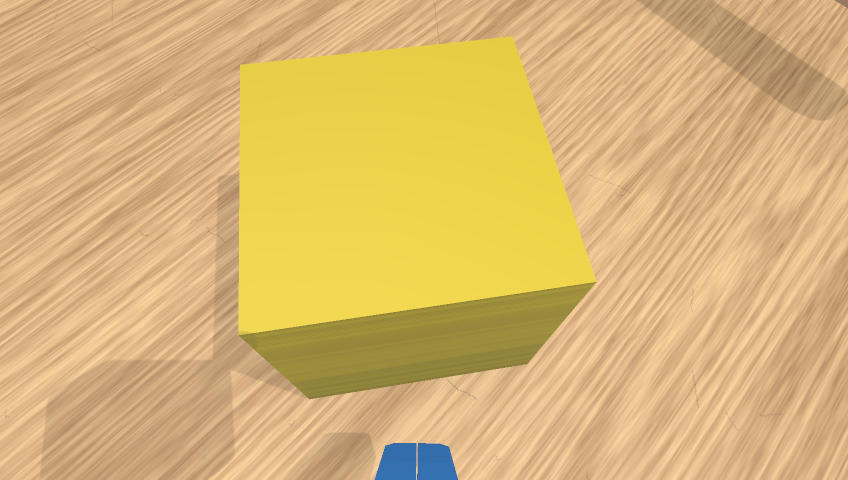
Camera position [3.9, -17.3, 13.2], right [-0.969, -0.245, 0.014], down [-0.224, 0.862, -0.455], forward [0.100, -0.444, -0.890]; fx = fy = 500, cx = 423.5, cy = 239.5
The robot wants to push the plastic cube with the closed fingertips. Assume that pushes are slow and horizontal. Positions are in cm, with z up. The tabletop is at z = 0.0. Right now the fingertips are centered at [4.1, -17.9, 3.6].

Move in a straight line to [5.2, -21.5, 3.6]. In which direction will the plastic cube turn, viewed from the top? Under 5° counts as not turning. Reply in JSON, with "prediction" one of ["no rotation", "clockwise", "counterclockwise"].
{"prediction": "no rotation"}

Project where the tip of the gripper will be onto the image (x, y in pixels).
[407, 259]

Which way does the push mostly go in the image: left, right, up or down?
up

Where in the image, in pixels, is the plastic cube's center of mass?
[402, 233]

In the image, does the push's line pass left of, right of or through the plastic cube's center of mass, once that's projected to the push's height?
Through it

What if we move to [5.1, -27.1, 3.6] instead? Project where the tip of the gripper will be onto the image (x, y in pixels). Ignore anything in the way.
[468, 70]
